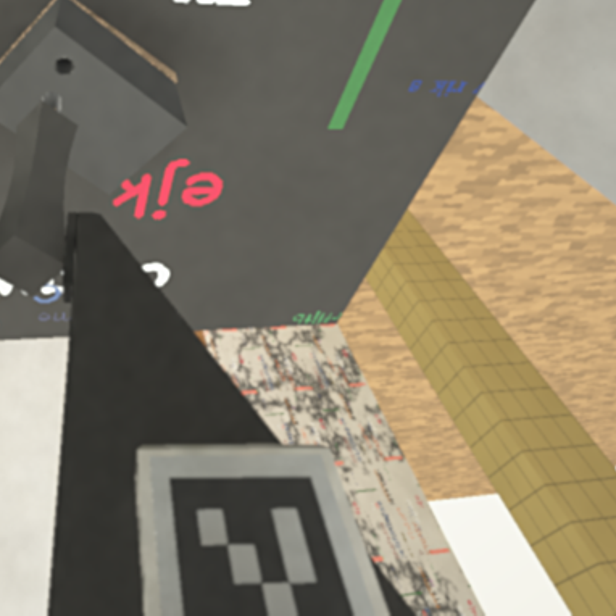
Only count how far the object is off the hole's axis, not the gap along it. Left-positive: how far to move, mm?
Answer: -2.0 mm

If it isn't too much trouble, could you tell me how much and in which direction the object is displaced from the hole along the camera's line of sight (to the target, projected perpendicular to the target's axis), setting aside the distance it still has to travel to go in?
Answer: 1.0 mm toward the camera
